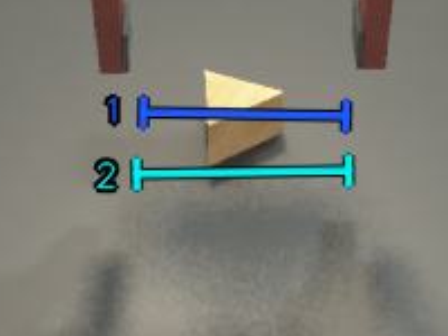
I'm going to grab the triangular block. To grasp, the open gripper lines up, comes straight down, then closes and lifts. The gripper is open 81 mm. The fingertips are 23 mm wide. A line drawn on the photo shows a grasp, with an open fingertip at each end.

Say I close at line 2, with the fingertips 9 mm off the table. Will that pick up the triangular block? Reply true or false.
false
